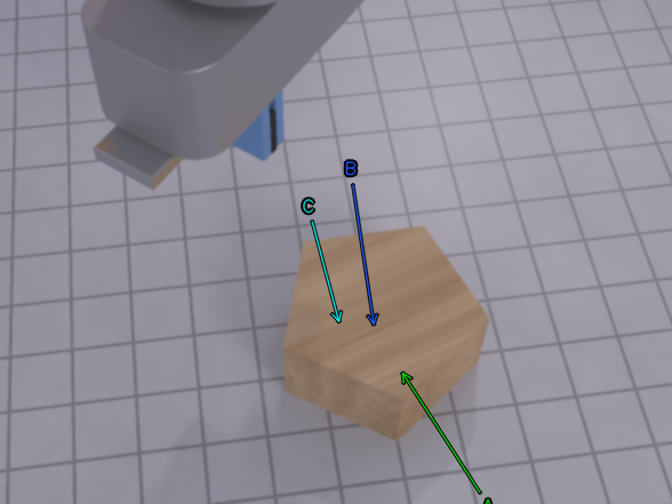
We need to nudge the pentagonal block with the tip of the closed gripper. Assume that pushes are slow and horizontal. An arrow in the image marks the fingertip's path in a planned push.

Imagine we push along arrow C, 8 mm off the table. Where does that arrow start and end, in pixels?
From (312, 221) to (338, 321)

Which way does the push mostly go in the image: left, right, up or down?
down

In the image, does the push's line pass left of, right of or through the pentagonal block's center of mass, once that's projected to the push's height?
Left of it

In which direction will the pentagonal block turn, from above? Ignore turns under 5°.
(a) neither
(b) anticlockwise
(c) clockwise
b
